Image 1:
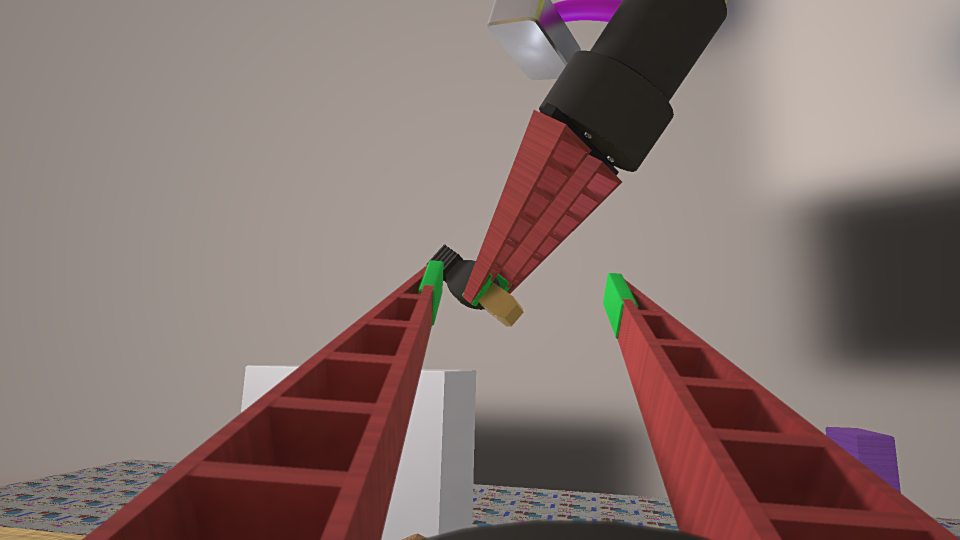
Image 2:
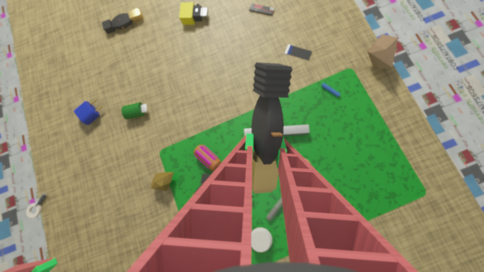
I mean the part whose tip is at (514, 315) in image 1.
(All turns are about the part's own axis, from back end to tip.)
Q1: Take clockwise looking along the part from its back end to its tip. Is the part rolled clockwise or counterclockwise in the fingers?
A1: Counterclockwise
